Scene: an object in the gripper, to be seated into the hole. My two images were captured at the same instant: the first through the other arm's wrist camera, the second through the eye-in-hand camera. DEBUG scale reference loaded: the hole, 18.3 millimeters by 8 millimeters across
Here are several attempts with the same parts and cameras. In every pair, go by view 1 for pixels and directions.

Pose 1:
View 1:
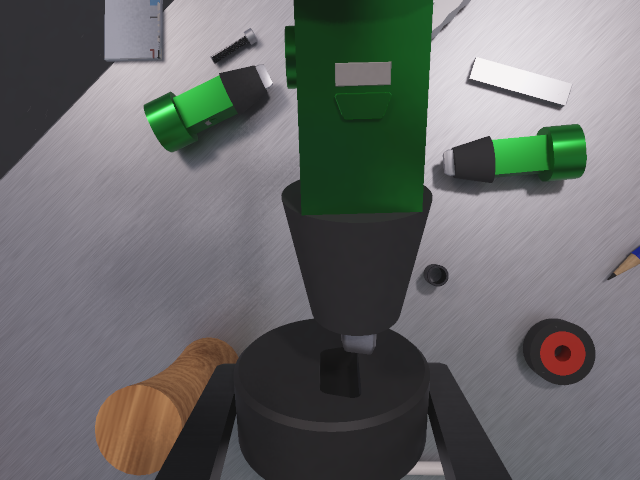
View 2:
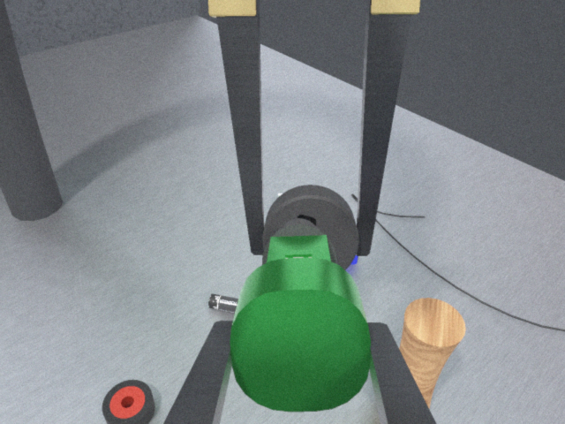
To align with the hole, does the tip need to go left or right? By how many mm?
left, 3.1 mm
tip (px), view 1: (355, 334)
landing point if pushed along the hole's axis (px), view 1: (355, 380)
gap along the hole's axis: 10.2 mm

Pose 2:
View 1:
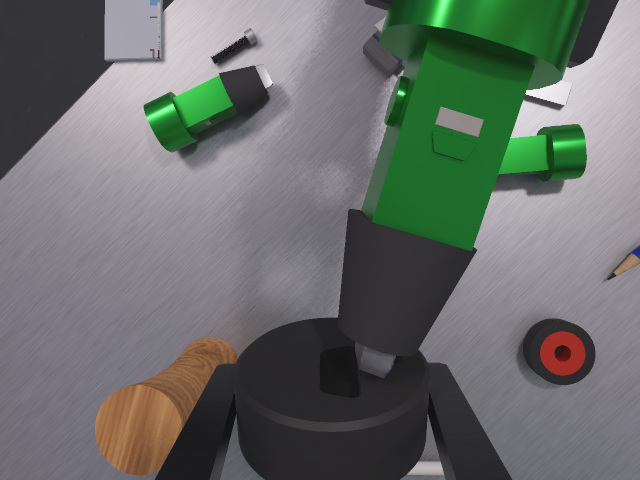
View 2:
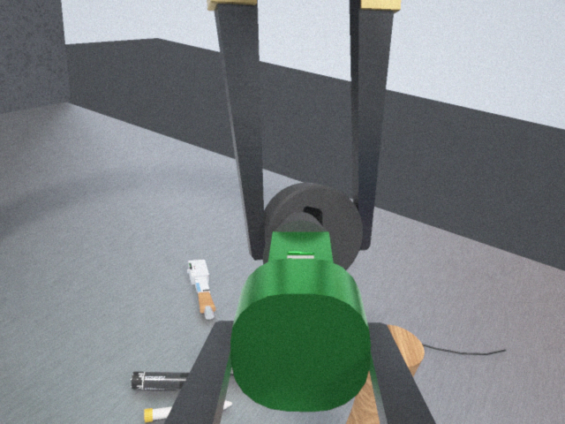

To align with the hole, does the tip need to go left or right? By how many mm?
left, 5.8 mm
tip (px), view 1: (368, 361)
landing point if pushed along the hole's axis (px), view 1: (368, 370)
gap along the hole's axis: 2.1 mm
